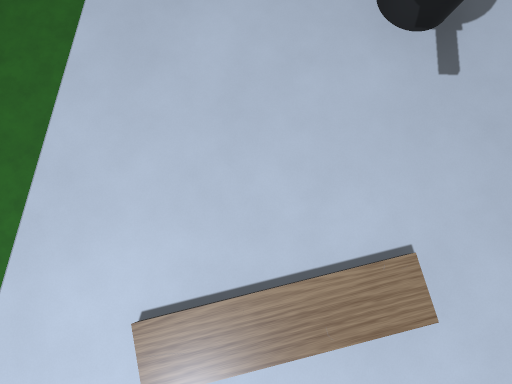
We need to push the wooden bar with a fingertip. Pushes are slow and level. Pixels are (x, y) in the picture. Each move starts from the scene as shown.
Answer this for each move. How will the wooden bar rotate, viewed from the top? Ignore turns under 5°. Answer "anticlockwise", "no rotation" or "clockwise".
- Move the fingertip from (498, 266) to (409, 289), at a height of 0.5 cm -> no rotation
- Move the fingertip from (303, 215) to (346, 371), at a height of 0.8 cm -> clockwise
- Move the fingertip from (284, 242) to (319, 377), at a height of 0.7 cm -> clockwise
